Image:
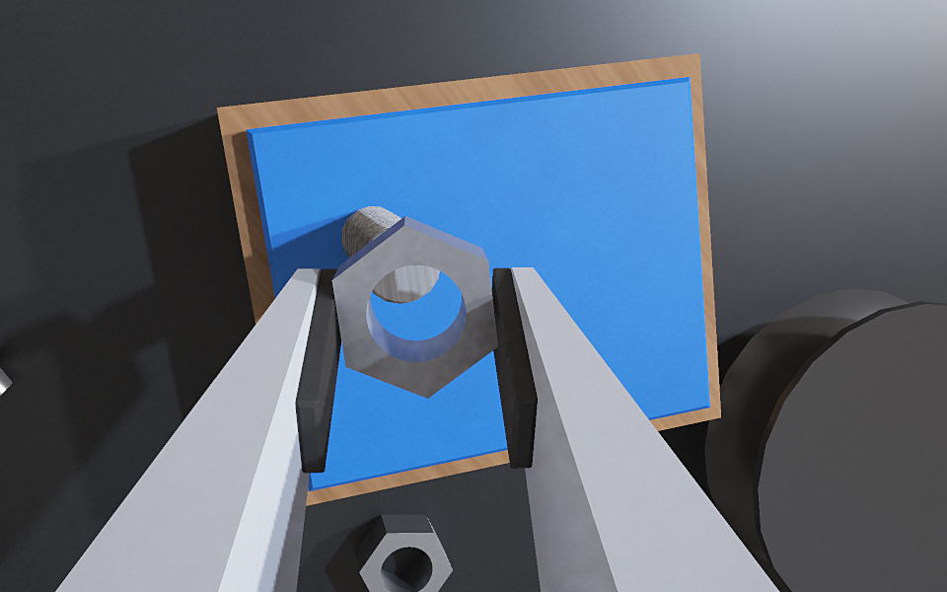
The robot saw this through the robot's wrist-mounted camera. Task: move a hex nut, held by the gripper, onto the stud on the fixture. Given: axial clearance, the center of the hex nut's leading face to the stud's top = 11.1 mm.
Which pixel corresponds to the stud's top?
[402, 265]
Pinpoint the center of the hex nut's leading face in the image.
[416, 296]
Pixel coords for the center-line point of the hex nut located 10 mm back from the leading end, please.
[416, 313]
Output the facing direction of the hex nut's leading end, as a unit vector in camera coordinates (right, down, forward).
[-0.07, -0.21, 0.97]
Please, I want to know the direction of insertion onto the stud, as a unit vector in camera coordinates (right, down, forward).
[-0.23, -0.18, 0.96]
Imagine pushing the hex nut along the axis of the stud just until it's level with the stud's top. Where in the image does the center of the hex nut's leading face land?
[403, 283]
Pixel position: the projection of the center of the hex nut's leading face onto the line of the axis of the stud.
[414, 277]
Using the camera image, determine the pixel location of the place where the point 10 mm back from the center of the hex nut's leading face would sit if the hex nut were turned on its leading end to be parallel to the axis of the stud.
[430, 311]
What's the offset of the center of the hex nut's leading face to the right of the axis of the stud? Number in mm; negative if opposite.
0.2
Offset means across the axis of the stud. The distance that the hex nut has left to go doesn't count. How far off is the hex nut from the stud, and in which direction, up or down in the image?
2.6 mm down
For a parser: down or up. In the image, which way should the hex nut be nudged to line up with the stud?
up
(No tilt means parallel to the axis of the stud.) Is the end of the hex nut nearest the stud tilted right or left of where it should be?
right
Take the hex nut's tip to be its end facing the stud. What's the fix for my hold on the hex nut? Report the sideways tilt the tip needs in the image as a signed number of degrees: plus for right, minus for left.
-10°
